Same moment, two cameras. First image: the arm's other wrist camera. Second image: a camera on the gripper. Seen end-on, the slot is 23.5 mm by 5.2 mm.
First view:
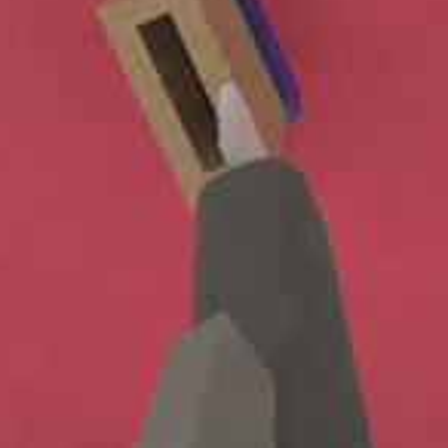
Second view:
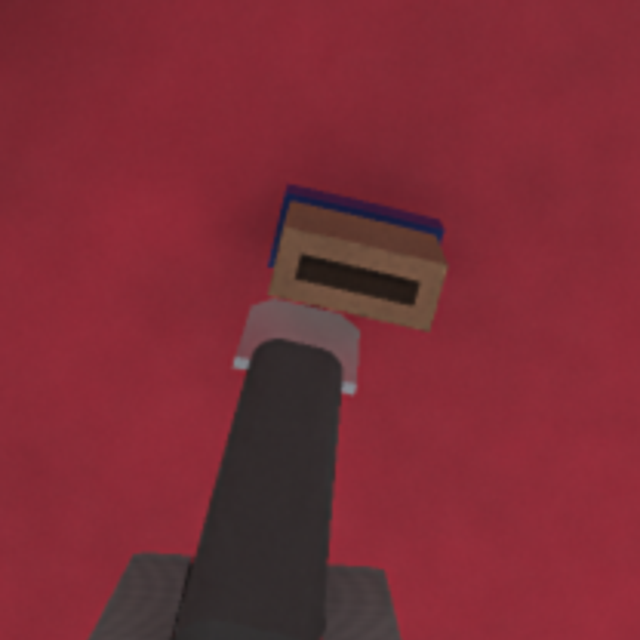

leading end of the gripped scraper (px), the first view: (254, 134)
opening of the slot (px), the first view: (187, 94)
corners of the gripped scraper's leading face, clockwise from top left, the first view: (232, 95), (239, 92), (276, 173), (269, 176)
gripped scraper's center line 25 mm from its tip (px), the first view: (260, 195)
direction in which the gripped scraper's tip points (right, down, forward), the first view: [-0.04, -0.27, 0.96]
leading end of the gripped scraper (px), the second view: (307, 308)
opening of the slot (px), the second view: (357, 280)
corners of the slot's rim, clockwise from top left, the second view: (300, 253), (420, 281), (413, 307), (294, 279)
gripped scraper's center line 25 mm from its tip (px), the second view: (298, 357)
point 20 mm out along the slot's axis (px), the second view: (359, 306)
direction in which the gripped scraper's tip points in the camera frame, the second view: [0.00, -0.51, 0.86]
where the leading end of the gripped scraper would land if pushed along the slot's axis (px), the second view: (307, 304)
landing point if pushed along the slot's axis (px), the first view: (255, 127)

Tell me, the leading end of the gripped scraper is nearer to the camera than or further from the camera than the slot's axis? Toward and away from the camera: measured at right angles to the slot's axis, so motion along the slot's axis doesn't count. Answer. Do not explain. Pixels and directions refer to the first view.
further

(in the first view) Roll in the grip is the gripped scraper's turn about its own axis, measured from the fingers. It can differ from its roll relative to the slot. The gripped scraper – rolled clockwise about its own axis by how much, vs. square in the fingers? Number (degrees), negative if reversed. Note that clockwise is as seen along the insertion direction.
10

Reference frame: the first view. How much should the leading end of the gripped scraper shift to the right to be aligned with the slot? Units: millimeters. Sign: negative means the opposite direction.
-10.4

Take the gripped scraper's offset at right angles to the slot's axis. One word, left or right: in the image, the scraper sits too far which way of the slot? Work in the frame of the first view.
right

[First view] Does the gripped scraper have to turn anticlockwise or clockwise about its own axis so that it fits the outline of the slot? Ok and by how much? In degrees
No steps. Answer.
0 degrees

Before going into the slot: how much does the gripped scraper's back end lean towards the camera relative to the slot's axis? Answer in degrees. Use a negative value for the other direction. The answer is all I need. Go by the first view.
2

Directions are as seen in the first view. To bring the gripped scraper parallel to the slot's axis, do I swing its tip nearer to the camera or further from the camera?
nearer

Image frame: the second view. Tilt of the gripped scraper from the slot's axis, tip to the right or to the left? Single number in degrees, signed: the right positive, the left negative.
2

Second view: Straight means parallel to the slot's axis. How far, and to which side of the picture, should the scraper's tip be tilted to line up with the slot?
2° to the left
